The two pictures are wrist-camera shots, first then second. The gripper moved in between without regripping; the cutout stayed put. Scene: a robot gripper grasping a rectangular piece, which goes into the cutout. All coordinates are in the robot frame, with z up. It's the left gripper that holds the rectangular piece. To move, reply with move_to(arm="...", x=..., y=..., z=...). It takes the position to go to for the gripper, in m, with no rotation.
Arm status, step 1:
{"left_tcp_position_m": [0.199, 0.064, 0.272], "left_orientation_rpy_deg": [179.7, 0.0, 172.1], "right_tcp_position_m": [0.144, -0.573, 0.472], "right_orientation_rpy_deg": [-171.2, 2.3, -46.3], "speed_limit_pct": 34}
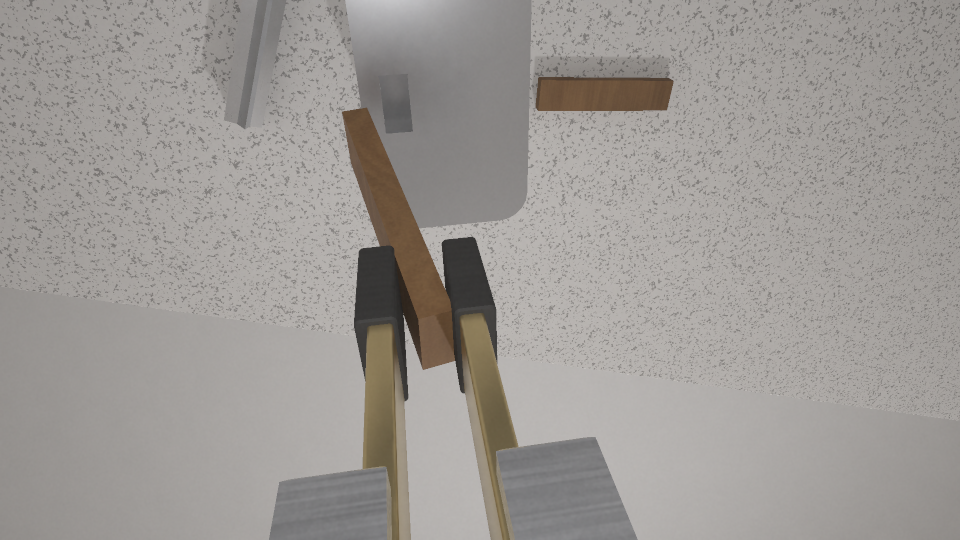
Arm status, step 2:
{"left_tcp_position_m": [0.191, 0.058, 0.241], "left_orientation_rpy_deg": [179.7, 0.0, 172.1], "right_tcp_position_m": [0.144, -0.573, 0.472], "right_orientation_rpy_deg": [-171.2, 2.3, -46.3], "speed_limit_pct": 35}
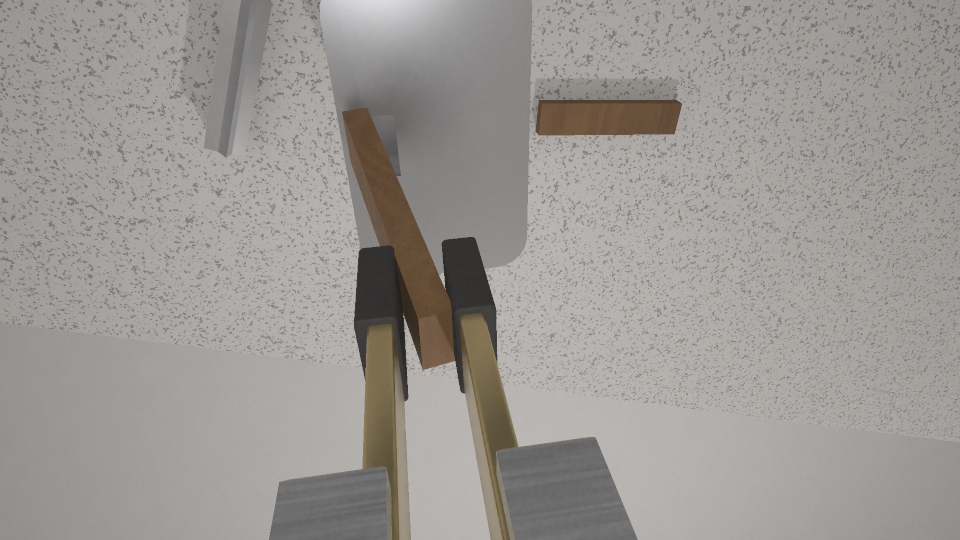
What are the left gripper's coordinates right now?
[0.191, 0.058, 0.241]
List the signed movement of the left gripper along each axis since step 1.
[-0.008, -0.006, -0.031]
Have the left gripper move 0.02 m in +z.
move_to(arm="left", x=0.191, y=0.058, z=0.261)
